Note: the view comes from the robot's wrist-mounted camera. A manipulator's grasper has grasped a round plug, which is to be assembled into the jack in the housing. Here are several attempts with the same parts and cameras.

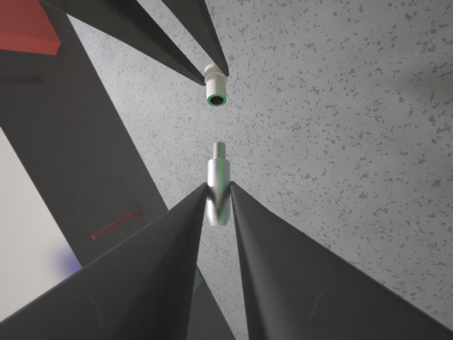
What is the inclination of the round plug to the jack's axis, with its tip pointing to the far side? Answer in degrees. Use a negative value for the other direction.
0

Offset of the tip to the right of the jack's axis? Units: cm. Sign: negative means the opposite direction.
0.08
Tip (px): [219, 143]
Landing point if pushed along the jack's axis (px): [218, 110]
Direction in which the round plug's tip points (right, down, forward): [0.00, -0.95, 0.31]

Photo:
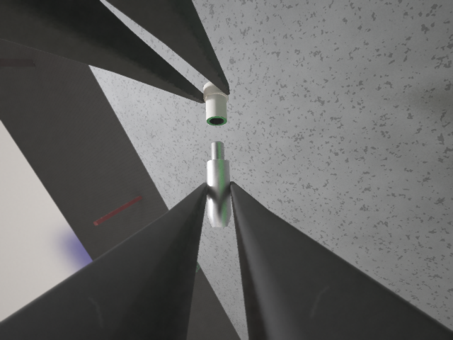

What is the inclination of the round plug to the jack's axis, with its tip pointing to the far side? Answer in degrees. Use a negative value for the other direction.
0

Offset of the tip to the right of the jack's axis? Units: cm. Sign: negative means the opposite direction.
0.01
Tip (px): [217, 142]
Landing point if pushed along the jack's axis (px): [217, 128]
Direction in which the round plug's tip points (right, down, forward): [-0.04, -0.97, 0.23]
